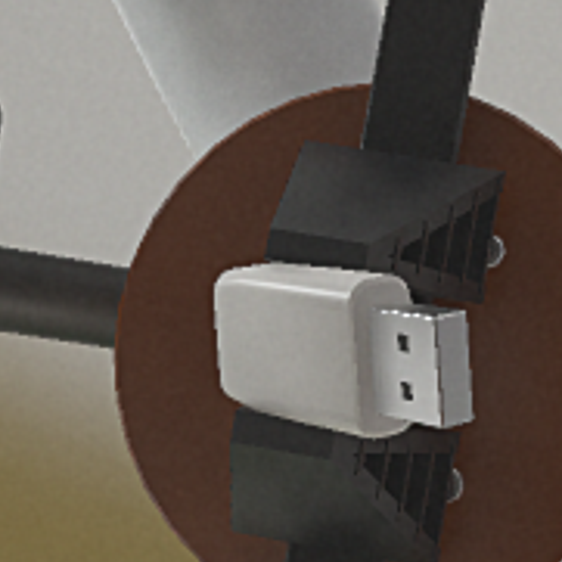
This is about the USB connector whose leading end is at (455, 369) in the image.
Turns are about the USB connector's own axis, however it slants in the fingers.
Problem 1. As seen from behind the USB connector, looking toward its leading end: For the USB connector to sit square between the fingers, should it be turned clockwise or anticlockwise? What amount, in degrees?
Anticlockwise, 18°
